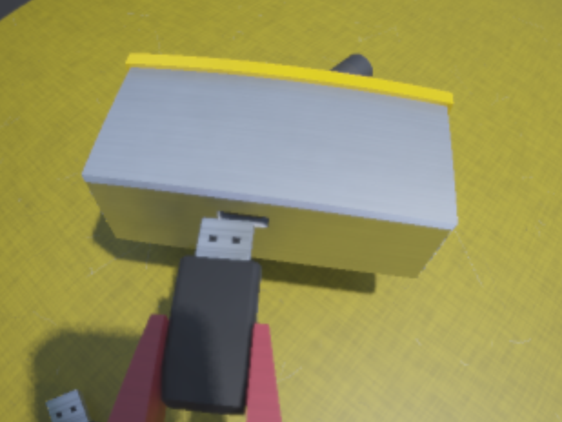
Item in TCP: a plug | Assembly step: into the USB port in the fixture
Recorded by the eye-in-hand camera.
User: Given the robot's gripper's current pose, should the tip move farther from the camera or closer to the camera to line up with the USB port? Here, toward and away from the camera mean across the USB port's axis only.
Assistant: Farther
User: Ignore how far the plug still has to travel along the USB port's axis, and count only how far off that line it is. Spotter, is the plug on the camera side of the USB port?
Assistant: Yes
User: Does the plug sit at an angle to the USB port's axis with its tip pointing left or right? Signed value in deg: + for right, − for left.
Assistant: -3
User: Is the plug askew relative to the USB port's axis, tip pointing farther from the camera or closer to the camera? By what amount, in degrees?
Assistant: 6 degrees farther
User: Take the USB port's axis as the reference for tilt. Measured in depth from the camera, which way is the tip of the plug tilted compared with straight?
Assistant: Away from the camera
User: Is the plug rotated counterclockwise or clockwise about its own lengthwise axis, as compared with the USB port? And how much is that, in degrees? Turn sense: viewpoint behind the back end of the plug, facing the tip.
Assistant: 0 degrees
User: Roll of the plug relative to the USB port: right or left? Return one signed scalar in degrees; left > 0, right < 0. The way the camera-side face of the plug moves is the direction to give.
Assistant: 0
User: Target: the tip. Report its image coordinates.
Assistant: (228, 224)
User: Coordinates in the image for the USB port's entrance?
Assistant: (243, 219)
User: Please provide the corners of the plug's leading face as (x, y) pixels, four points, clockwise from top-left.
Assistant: (202, 216), (253, 220), (253, 231), (204, 227)
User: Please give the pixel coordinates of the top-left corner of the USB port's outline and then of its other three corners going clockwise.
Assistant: (216, 210), (268, 217), (268, 227), (218, 221)
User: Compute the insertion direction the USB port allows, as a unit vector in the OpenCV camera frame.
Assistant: [0.11, -0.88, 0.46]
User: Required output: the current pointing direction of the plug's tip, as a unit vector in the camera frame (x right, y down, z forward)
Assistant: [0.04, -0.84, 0.54]
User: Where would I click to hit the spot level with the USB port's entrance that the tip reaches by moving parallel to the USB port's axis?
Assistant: (231, 210)
